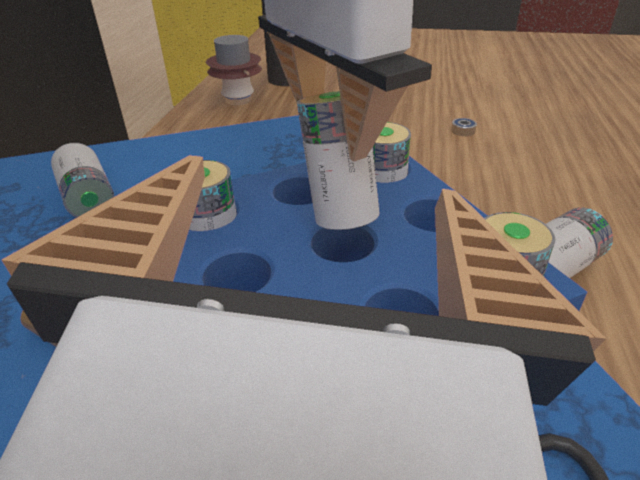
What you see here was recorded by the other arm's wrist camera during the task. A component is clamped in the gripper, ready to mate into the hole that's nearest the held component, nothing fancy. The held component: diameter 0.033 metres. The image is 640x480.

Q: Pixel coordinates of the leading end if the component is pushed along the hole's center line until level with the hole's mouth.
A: (347, 237)
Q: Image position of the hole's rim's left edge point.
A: (310, 239)
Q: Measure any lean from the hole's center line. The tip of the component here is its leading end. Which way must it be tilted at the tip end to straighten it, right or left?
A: left
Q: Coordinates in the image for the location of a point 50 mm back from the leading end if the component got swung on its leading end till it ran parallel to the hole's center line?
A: (349, 126)
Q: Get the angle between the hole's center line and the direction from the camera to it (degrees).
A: 53°
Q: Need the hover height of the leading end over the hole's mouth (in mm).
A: 13.2 mm
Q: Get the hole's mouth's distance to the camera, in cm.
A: 26.3 cm
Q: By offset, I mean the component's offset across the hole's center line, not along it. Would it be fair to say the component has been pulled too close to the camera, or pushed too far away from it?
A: pushed
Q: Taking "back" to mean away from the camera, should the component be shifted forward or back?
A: forward
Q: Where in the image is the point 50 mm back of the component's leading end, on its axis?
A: (334, 119)
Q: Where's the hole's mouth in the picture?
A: (342, 239)
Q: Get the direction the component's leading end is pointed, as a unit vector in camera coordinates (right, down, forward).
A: [0.15, 0.90, 0.40]
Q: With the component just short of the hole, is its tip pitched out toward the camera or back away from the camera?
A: Out toward the camera
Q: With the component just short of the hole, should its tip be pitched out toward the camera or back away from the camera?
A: Back away from the camera
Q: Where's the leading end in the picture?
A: (347, 216)
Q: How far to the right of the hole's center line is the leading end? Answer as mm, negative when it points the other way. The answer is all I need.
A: +2.3
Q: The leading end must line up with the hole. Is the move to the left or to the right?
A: left
